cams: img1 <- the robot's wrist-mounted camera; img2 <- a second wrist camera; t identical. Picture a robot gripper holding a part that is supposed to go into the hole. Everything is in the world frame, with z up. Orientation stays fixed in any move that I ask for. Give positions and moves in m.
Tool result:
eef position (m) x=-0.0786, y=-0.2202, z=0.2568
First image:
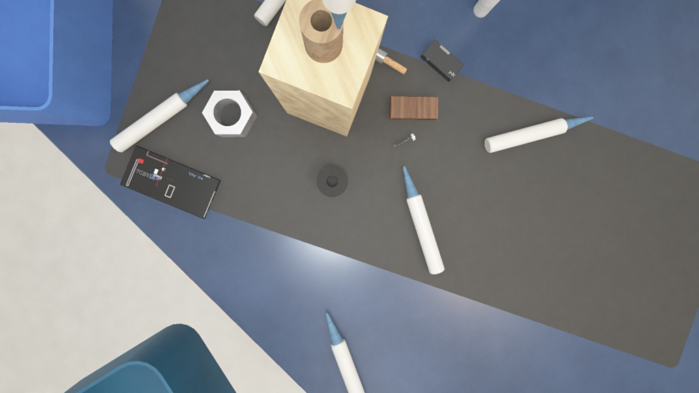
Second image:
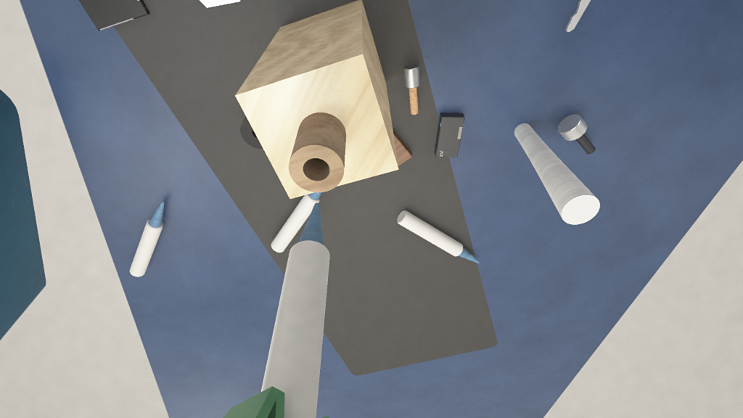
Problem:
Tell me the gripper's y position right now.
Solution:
-0.2202
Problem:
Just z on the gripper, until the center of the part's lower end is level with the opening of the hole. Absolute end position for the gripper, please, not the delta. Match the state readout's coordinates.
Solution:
x=-0.0786, y=-0.2202, z=0.2477
